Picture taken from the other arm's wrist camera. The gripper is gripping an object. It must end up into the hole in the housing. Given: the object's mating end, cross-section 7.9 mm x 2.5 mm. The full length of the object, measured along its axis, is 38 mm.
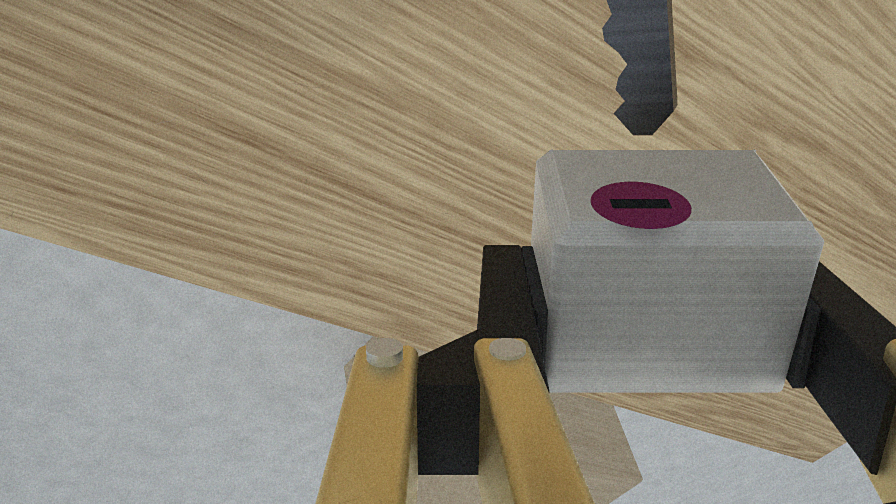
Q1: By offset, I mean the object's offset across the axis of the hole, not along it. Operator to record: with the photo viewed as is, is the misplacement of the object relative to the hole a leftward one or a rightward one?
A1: Leftward

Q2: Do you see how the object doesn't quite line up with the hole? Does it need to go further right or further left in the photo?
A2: It needs to go further right.

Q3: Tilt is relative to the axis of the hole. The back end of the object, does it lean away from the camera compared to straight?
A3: Yes

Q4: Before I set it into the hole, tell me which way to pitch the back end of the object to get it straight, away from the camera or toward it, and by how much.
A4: Toward the camera by 2°

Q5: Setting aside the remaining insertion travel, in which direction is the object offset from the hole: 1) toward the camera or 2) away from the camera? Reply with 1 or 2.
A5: 1

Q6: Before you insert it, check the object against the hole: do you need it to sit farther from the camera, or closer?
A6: Farther

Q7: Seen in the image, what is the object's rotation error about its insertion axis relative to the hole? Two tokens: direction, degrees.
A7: clockwise 25

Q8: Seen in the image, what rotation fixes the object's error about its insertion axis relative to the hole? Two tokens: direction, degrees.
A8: anticlockwise 25

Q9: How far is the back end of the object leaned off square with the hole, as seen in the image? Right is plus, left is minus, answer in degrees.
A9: -11°

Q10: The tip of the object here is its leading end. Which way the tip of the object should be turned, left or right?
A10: It should be turned to the left.

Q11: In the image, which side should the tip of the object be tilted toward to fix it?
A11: Left
